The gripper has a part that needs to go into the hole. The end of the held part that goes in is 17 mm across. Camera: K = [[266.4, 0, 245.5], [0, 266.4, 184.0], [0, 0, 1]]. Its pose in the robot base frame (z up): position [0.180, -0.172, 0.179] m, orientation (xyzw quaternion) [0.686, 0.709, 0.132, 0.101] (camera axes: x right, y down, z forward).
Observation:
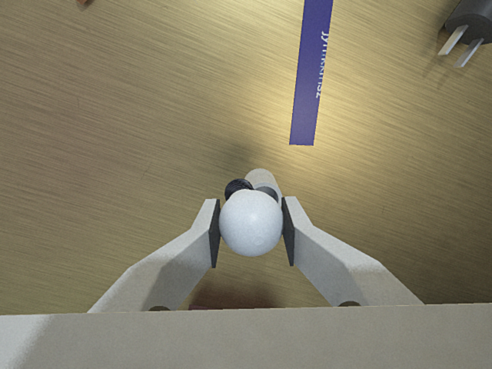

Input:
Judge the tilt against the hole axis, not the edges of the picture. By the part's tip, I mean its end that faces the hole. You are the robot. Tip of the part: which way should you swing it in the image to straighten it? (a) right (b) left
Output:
a

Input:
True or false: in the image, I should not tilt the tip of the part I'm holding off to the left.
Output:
True

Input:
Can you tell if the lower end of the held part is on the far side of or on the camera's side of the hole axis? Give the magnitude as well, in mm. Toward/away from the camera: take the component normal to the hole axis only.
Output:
camera's side, 10.4 mm

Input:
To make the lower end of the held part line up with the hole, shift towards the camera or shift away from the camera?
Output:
away

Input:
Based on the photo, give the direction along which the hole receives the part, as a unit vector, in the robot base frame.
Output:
[0.00, 0.00, -1.00]

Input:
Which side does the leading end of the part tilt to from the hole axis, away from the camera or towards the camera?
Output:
towards

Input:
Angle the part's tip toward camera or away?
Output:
away

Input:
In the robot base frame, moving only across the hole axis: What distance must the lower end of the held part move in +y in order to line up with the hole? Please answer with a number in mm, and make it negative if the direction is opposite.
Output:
15.6

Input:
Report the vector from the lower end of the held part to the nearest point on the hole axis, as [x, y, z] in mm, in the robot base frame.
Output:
[7.6, 15.6, 0.0]

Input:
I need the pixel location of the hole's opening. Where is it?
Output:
(263, 200)

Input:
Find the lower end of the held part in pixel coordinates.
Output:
(238, 191)

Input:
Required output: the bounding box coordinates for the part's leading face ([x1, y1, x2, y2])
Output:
[225, 178, 251, 203]

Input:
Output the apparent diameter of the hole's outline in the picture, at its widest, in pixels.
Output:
30 px

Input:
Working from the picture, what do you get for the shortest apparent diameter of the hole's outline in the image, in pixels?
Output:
27 px

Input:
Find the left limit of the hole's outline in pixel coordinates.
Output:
(249, 202)

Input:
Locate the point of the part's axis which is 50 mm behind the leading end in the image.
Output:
(258, 240)

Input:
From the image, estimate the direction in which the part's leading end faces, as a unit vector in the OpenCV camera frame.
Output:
[-0.19, -0.37, 0.91]

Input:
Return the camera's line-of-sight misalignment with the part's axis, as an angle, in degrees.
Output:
25.3°

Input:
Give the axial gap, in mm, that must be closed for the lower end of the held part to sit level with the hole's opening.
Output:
6.1 mm

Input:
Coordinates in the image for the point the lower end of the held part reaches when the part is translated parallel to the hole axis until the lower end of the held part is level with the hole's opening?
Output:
(238, 187)
